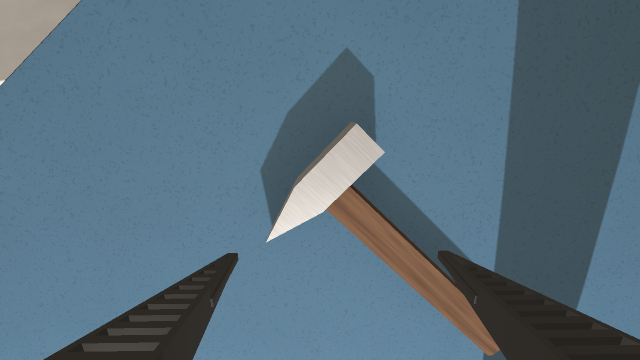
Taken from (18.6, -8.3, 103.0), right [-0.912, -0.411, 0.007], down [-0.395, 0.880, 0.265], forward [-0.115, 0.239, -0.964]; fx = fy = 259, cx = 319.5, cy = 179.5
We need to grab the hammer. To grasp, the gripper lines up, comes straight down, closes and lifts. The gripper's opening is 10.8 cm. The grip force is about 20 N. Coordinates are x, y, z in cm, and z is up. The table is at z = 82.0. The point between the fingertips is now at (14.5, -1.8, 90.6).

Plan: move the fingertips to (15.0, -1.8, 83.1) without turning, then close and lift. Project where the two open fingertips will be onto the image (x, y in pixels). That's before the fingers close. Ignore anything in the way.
(260, 203) and (391, 202)

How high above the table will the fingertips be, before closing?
1.1 cm

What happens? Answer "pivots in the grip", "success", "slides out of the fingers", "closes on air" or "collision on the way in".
slides out of the fingers

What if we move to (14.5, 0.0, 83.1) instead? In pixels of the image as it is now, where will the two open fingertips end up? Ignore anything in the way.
(257, 223) and (386, 222)

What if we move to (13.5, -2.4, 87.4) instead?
(270, 227) and (434, 225)

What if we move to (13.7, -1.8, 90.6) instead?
(251, 261) and (449, 259)

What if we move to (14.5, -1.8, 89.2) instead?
(245, 243) and (427, 241)
